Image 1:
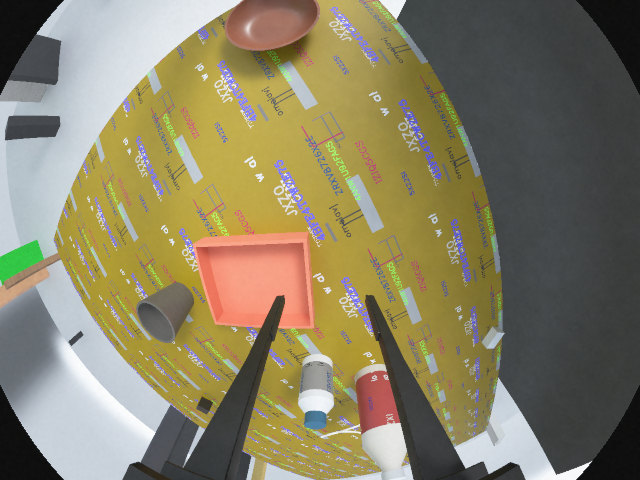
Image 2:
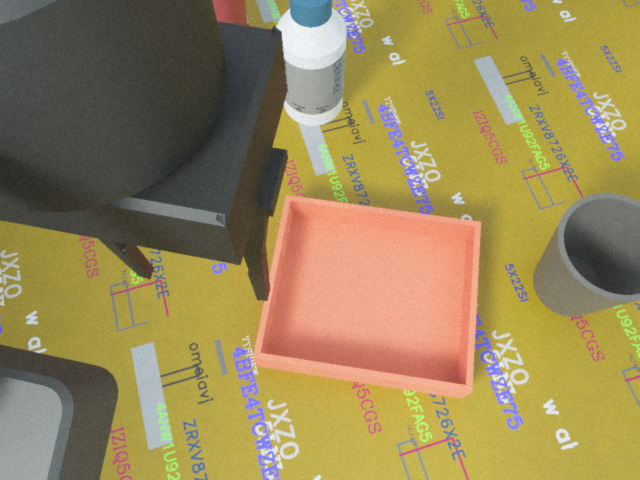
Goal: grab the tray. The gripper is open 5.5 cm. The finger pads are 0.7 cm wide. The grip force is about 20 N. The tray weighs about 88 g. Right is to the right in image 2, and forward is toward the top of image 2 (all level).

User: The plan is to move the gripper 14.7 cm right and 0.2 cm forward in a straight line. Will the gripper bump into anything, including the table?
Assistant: No.
